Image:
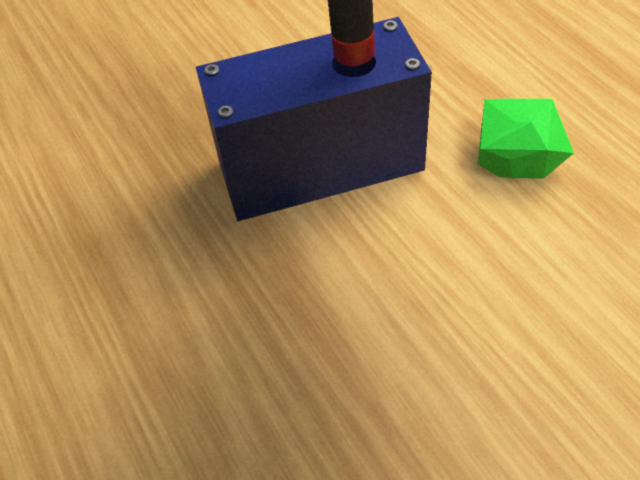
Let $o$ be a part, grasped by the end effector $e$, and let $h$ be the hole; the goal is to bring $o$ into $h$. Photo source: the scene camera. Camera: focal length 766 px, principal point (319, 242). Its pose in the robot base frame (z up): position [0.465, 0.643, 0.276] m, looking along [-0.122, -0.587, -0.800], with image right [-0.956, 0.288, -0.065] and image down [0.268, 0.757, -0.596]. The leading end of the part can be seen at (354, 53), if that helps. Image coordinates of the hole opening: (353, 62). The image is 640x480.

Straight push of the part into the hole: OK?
Yes. It's lined up and straight, so slide it straight in.
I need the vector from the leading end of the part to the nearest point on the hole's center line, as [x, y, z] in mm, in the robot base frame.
[0.1, -0.3, 0.0]
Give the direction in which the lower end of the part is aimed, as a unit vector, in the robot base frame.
[-0.04, -0.01, -1.00]
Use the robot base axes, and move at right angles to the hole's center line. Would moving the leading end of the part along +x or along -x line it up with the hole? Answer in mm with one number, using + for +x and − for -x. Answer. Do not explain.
0
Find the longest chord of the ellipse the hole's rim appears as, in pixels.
44 px
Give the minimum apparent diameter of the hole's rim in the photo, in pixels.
29 px
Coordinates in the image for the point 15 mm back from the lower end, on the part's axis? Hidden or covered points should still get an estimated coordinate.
(351, 20)
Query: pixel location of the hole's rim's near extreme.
(354, 77)
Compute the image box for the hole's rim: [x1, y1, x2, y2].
[332, 47, 376, 77]
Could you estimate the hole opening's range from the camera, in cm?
29.7 cm
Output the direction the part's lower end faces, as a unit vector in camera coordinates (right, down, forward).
[0.10, 0.58, 0.81]
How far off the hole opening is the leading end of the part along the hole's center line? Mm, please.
4 mm
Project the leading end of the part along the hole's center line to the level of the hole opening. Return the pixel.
(354, 62)
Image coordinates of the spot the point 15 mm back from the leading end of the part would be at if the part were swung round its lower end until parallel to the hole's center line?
(353, 20)
